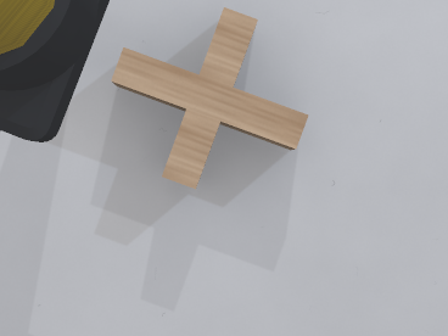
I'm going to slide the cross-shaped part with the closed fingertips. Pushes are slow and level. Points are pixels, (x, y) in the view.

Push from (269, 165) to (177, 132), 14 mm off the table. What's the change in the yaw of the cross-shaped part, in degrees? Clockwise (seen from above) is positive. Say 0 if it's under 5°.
22
